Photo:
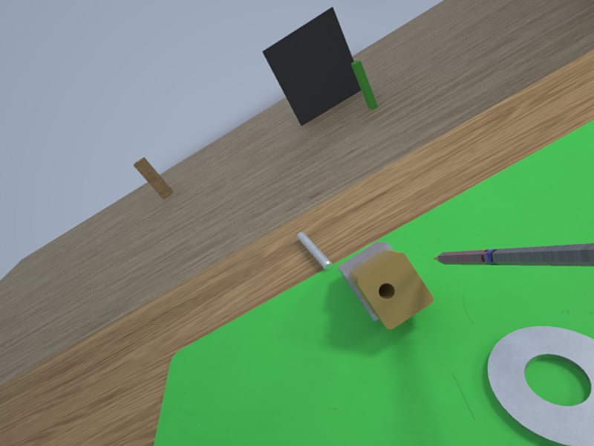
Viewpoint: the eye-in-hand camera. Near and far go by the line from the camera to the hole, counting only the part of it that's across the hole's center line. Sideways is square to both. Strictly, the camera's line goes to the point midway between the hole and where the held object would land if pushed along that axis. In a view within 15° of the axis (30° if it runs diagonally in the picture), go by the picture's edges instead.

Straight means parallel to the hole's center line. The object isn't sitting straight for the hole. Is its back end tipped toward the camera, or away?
Away

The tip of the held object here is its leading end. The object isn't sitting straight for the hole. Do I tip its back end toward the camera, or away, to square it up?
Toward

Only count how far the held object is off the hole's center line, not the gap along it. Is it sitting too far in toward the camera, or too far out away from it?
Too far out away from it

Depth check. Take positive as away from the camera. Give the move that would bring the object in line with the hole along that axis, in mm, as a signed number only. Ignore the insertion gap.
-17.4

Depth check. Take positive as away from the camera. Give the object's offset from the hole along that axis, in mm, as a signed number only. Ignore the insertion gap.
+17.4

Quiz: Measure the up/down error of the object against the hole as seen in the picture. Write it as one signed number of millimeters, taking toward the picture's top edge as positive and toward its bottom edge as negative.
+29.5 mm

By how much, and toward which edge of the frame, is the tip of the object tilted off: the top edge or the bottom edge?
6.9° toward the bottom edge

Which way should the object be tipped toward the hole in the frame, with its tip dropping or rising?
rising

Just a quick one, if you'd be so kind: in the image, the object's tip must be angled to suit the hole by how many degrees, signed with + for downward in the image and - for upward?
-6.9°
